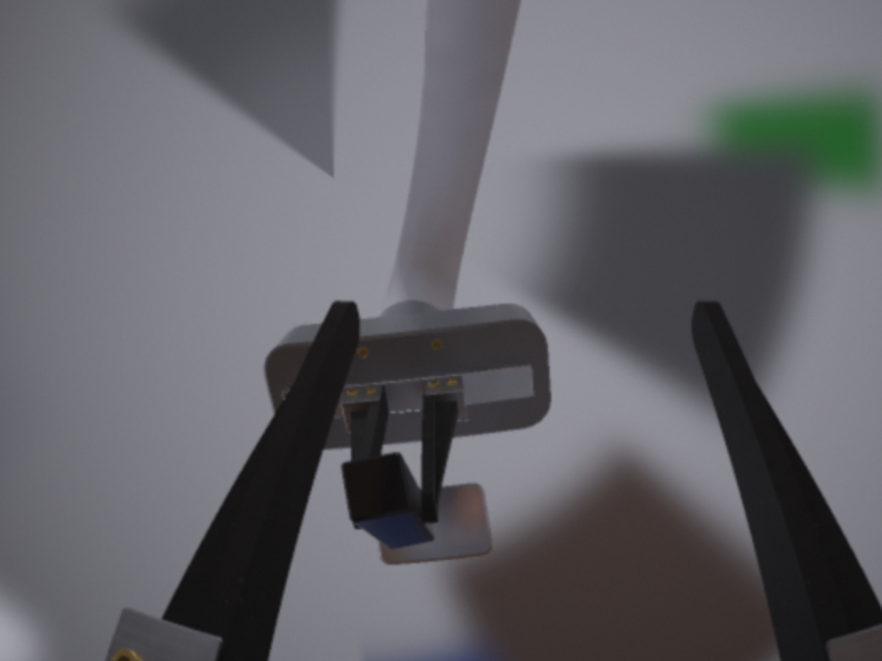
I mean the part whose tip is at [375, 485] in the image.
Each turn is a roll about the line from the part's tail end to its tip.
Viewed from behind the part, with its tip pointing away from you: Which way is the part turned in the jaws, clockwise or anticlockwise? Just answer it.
clockwise
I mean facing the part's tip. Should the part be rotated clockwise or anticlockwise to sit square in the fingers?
clockwise
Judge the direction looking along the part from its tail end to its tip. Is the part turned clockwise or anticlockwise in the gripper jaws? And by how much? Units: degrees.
6° clockwise
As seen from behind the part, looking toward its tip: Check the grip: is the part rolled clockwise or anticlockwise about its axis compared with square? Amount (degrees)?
6° clockwise
